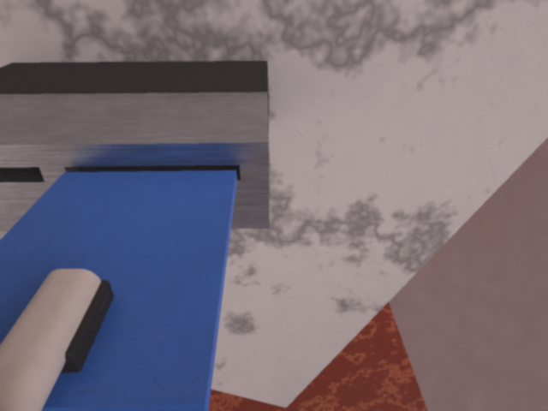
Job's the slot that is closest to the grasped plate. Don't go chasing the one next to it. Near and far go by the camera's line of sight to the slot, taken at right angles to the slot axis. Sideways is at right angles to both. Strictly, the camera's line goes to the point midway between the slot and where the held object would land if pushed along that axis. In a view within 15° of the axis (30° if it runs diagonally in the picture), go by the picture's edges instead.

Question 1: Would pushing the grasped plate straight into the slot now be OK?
Yes. It's lined up and straight, so slide it straight in.
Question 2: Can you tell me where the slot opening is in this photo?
(153, 173)
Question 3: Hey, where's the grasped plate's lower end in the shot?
(151, 176)
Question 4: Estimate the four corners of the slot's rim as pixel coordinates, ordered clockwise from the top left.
(64, 166), (239, 165), (240, 180), (69, 181)
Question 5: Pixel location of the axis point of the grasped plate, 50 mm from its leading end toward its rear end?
(103, 268)
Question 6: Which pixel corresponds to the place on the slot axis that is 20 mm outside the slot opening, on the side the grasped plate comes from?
(139, 202)
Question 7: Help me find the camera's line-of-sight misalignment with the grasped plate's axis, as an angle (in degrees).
33°
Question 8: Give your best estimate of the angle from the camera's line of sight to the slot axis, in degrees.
33°
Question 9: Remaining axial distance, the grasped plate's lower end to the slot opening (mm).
2.3 mm
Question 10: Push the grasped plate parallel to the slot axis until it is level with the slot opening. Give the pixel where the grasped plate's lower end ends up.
(153, 173)
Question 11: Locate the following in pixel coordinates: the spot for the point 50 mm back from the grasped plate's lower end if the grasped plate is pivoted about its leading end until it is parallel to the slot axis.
(104, 269)
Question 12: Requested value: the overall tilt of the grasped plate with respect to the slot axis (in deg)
0°
